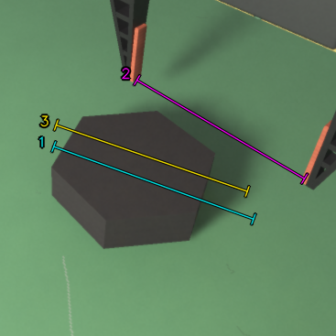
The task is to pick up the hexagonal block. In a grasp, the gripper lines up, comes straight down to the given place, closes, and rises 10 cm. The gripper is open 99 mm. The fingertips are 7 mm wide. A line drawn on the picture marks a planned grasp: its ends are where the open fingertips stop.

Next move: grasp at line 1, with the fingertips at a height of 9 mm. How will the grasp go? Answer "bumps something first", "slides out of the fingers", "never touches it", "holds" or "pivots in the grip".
holds
